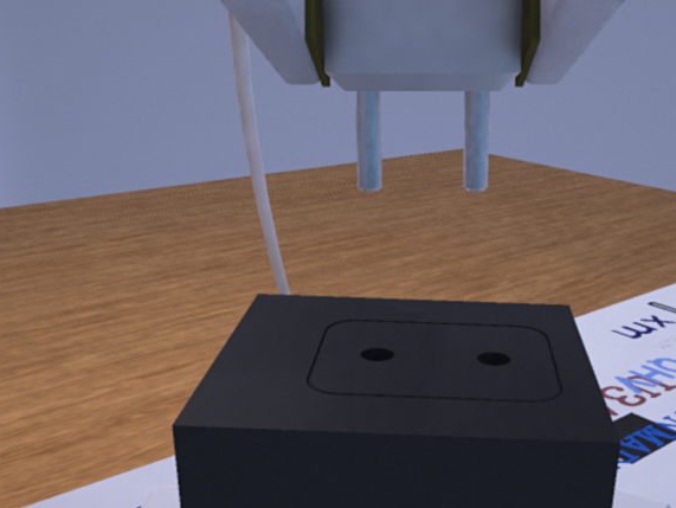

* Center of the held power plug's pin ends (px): (422, 189)
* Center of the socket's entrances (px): (435, 356)
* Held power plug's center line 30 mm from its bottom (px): (422, 9)
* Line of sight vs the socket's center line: 67°
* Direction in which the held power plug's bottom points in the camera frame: [0.00, 0.92, 0.39]
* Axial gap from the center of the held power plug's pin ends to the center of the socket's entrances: 22.0 mm
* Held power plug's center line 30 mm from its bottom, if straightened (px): (427, 9)
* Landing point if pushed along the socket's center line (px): (419, 304)
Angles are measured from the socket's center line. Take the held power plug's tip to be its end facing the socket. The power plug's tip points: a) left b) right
b
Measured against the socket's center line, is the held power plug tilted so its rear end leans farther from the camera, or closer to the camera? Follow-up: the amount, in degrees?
0°
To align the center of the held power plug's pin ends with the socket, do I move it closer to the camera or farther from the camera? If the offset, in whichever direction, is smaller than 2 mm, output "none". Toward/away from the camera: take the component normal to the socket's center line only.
Closer
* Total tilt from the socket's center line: 2°
